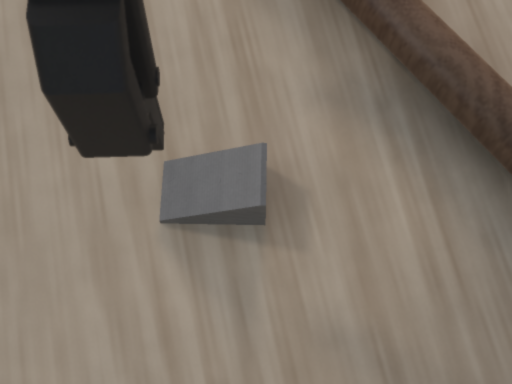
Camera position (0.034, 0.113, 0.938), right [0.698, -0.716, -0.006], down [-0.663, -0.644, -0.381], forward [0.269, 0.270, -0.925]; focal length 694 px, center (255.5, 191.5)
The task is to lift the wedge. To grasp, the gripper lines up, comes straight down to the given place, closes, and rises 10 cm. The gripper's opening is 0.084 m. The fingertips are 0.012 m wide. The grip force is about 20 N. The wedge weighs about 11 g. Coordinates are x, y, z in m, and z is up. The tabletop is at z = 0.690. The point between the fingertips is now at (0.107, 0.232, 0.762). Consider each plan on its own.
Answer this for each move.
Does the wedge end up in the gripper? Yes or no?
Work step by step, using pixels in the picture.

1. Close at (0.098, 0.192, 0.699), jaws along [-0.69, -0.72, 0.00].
Open fingertips: (224, 90) and (227, 297)
Their height above the table: 0.009 m
Way in: clear.
The fingers overlap it by 0.009 m from their tips.
Width at the pads: 0.024 m
Once gripped, the pads press on it head-on.
Weight: about 11 g
Center of mass: (226, 187), 0.000 m horizontally from the middle of where it's gripped
The pads can hold that.
Answer: Yes

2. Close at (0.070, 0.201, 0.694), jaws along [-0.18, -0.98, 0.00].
Open fingertips: (101, 143) and (222, 317)
Their height above the table: 0.004 m
Way in: clear.
The fingers overlap it by 0.001 m from their tips.
They meet a corner or a slope.
That's too steep for friction to hold.
Answer: No

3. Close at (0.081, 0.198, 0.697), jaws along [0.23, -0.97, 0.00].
Open fingertips: (92, 155) and (281, 263)
Their height above the table: 0.007 m
Way in: clear.
The fingers overlap it by 0.009 m from their tips.
They meet a corner or a slope.
That's too steep for friction to hold.
Answer: No

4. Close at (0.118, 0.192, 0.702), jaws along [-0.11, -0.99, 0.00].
Open fingertips: (195, 74) and (337, 229)
Their height above the table: 0.012 m
Way in: clear.
The fingers overlap it by 0.009 m from their tips.
They meet a corner or a slope.
That's too steep for friction to hold.
Answer: No

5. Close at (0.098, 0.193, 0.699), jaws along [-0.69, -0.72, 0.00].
Open fingertips: (225, 86) and (228, 294)
Their height above the table: 0.009 m
Way in: clear.
The fingers overlap it by 0.008 m from their tips.
Width at the pads: 0.024 m
Once gripped, the pads press on it head-on.
Weight: about 11 g
Center of mass: (226, 187), 0.001 m horizontally from the middle of where it's gripped
The pads can hold that.
Answer: Yes

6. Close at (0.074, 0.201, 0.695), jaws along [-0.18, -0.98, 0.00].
Open fingertips: (107, 137) and (229, 310)
Their height above the table: 0.005 m
Way in: clear.
The fingers overlap it by 0.003 m from their tips.
They meet a corner or a slope.
That's too steep for friction to hold.
Answer: No
